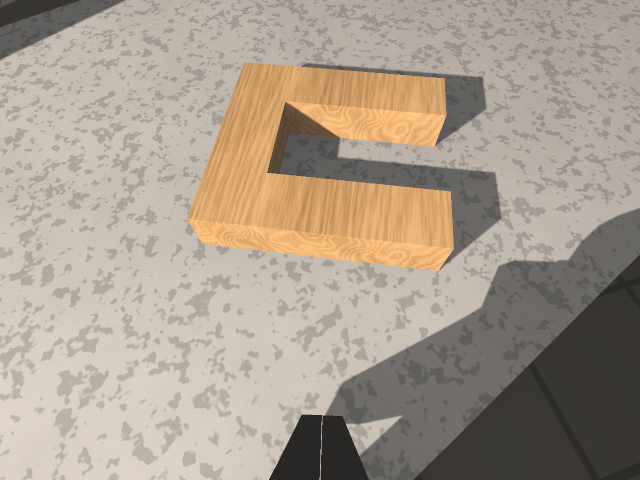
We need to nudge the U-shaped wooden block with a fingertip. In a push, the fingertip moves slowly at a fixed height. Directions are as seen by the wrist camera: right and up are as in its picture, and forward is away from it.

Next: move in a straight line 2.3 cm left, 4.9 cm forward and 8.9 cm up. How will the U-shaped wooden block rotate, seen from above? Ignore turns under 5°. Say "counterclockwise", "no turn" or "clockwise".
clockwise

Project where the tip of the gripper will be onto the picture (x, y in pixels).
[269, 170]

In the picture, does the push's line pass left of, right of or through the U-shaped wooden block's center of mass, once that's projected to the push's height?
Left of it
